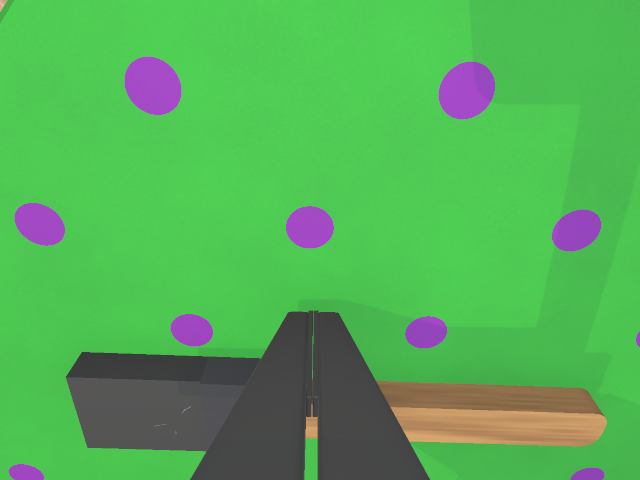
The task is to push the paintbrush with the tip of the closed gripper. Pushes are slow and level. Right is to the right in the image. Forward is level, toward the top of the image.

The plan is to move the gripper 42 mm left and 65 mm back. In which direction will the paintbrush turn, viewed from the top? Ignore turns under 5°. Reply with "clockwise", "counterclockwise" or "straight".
counterclockwise
